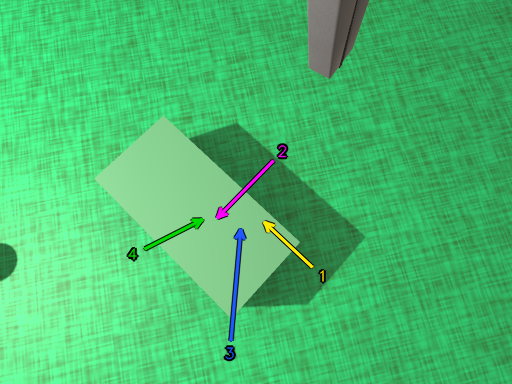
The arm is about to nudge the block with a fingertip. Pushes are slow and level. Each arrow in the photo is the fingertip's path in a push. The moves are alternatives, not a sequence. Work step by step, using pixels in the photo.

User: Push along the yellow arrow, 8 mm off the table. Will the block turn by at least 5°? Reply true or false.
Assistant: Center of mass: (200, 215)
Path: (311, 266) to (265, 222)
Looking along the push, its line passes 30 mm right of the center of mass.
Pushing on the right turns it counterclockwise.
Answer: true

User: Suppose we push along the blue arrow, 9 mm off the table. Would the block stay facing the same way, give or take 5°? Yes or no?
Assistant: Center of mass: (200, 215)
Path: (230, 339) to (240, 230)
Looking along the push, its line passes 30 mm right of the center of mass.
Pushing on the right turns it counterclockwise.
Answer: No
